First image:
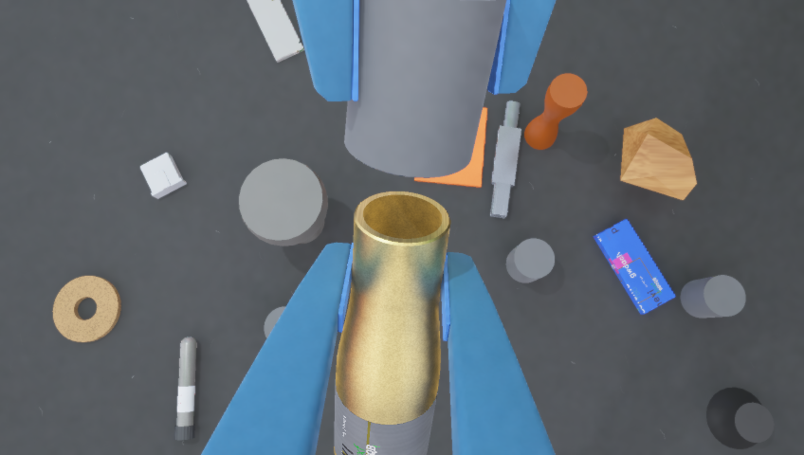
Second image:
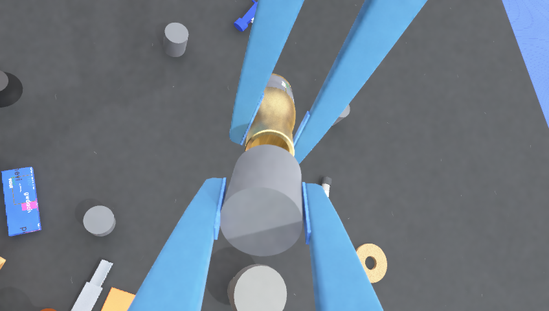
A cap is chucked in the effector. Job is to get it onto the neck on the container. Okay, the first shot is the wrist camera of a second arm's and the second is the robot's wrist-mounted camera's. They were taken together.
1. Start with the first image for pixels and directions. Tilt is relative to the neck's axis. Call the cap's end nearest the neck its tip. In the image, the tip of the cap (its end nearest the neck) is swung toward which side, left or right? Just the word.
left
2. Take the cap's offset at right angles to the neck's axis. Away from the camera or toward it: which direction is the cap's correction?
Toward the camera.
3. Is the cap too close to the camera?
No.
